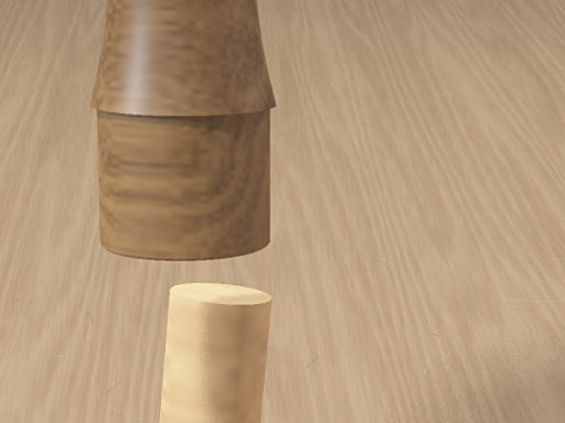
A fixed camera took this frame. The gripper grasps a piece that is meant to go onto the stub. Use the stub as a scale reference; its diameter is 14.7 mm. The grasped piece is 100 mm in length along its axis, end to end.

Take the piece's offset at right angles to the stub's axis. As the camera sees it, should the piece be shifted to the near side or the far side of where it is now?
the far side

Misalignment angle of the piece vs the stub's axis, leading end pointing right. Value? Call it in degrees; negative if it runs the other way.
5

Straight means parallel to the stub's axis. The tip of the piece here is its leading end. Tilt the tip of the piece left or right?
Left

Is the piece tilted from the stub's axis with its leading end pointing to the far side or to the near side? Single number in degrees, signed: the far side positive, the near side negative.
3

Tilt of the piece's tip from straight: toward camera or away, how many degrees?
Away, 3°
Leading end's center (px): [185, 243]
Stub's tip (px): [221, 293]
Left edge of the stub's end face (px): [170, 289]
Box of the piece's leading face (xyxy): [100, 226, 270, 261]
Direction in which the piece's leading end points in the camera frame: [-0.01, 0.98, 0.22]
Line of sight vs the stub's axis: 79°
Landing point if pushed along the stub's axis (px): [178, 332]
